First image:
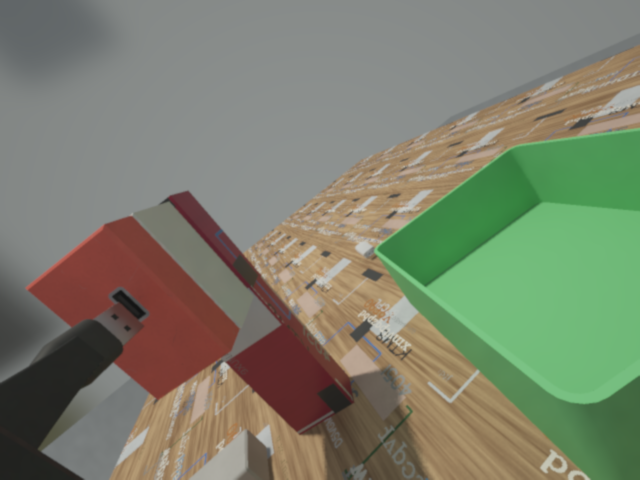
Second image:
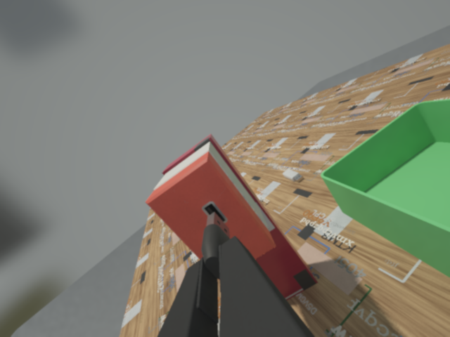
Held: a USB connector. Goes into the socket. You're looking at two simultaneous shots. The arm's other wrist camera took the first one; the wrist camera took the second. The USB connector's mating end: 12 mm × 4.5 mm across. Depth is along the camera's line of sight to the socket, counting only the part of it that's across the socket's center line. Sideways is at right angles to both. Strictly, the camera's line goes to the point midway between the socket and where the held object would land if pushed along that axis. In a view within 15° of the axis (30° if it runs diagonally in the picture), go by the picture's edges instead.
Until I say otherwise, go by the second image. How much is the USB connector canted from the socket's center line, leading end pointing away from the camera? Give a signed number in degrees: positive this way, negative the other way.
+2
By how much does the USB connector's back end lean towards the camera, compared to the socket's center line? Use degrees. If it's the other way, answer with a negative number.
+2
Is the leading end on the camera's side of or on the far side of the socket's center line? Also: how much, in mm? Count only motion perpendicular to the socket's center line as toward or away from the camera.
far side, 2.2 mm
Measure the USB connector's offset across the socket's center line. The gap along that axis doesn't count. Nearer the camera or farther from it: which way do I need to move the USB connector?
Nearer the camera.
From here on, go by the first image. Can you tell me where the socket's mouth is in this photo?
(129, 305)
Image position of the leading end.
(127, 317)
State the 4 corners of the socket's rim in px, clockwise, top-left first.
(111, 296), (120, 289), (146, 313), (137, 320)
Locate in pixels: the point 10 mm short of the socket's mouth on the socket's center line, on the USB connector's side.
(110, 321)
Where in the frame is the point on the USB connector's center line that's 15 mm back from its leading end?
(94, 344)
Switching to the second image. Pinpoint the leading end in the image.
(218, 222)
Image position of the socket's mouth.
(214, 214)
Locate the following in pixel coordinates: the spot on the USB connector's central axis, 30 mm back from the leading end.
(217, 268)
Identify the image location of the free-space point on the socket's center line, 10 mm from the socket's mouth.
(214, 225)
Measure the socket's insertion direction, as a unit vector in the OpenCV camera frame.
[-0.05, -0.28, 0.96]
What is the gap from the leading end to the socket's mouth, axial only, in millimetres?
4.4 mm
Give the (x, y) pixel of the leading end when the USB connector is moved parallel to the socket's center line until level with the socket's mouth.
(218, 218)
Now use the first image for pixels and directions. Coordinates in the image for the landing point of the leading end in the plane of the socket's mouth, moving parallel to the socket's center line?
(135, 310)
